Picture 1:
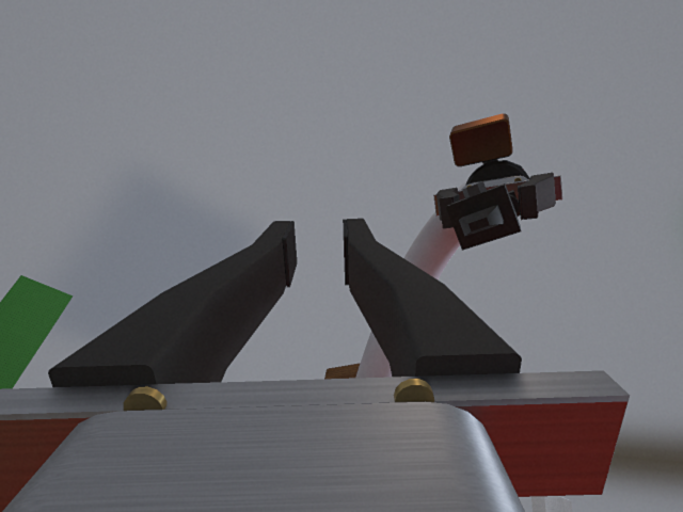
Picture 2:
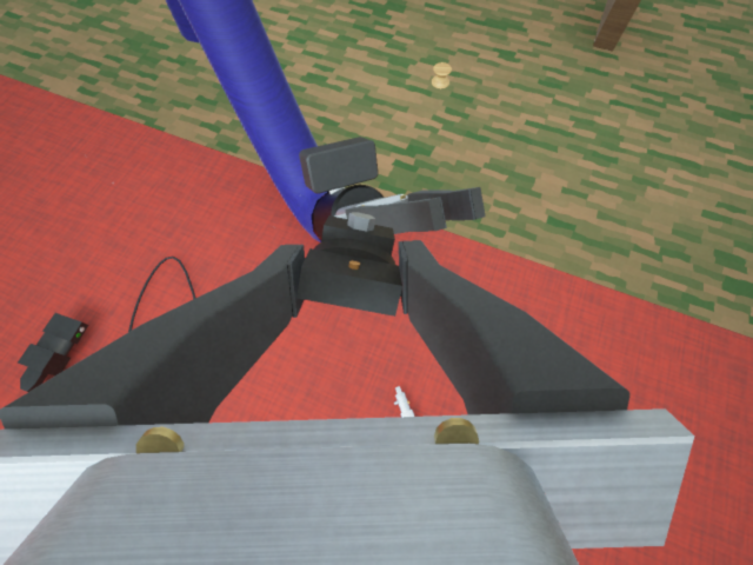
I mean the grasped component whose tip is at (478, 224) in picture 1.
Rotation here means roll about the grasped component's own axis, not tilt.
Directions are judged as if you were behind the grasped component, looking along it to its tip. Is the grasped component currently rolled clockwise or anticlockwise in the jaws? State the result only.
Clockwise
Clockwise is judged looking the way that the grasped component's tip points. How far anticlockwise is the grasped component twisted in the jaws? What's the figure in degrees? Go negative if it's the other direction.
-13
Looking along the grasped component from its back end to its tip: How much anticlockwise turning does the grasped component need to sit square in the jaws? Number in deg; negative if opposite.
13
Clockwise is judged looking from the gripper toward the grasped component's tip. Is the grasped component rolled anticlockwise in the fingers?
No
